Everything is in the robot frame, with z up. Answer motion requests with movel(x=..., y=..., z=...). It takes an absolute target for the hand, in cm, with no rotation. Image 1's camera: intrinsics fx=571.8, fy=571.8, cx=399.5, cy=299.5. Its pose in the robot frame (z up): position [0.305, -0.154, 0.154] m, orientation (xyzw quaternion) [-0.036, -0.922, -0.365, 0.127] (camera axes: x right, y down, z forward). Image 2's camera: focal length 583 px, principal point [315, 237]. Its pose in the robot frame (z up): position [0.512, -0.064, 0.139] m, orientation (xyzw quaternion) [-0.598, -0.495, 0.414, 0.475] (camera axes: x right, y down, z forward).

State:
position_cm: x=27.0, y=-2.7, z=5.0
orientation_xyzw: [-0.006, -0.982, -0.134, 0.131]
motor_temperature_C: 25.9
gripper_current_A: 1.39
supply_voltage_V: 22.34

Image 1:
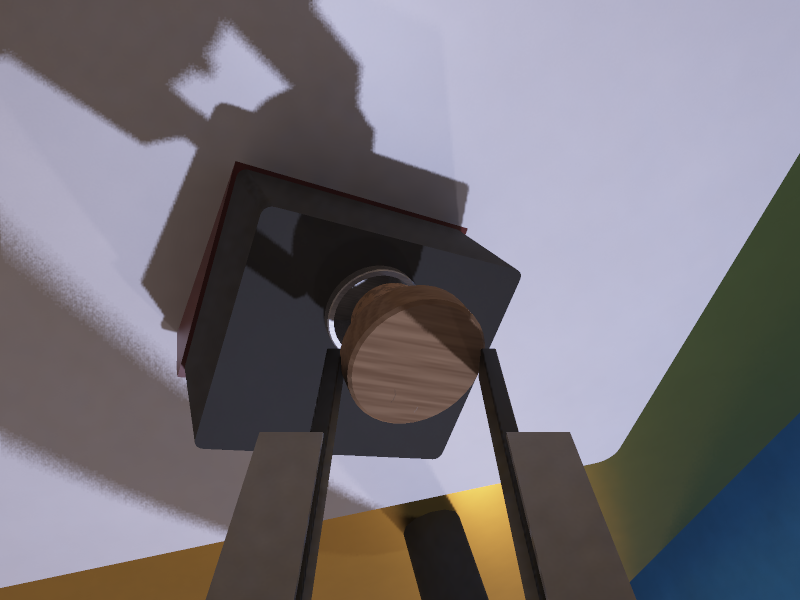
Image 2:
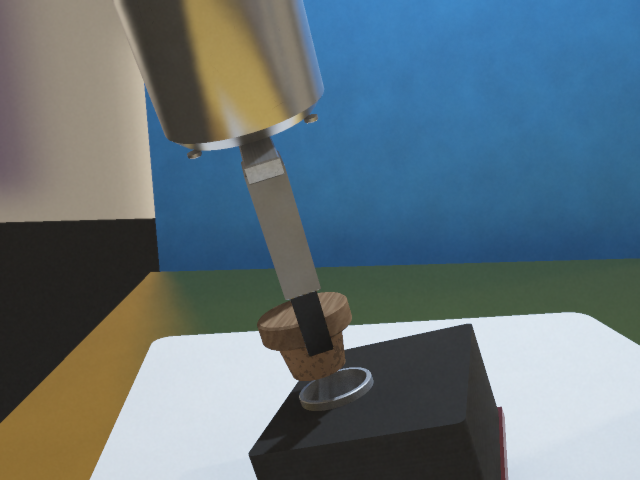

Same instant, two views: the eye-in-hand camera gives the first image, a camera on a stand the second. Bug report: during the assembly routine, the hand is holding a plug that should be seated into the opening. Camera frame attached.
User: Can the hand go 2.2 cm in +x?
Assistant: movel(x=29.2, y=-2.7, z=5.0)

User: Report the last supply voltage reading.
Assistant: 22.34 V
